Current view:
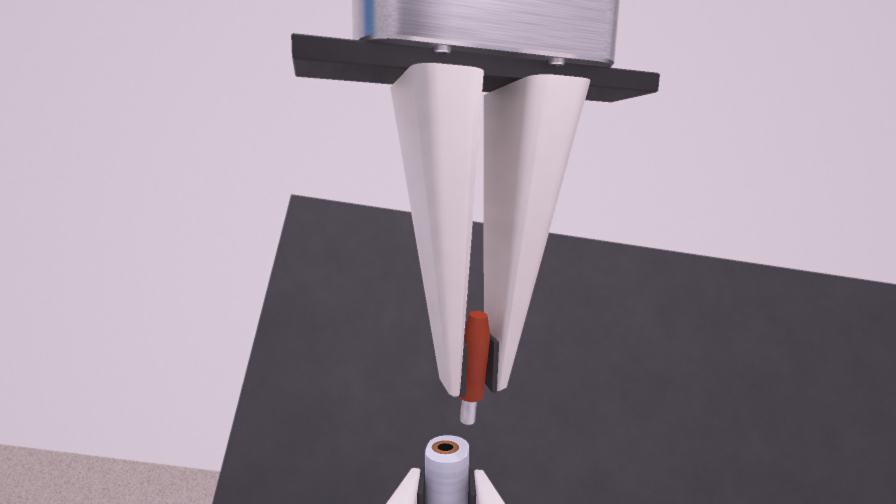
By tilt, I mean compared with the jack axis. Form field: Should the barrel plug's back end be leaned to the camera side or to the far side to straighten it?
The back end should be leaned 13° to the far side.

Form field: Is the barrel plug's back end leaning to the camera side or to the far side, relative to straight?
The back end leans 13° to the camera side.

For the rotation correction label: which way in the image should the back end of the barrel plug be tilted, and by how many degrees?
Left, 4°

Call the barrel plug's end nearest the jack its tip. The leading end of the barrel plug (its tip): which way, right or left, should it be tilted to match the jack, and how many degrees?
Right, 4°

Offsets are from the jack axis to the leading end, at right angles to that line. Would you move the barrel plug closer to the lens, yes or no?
No

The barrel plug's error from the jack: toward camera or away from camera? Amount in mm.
Toward camera, 4.9 mm.

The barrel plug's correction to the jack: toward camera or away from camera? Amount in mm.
Away from camera, 4.9 mm.

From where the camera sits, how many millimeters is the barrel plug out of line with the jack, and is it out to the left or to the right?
7.8 mm, to the right

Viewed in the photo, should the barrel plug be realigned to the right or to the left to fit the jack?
Left

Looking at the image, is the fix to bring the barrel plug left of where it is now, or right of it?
The fix is to bring it left.
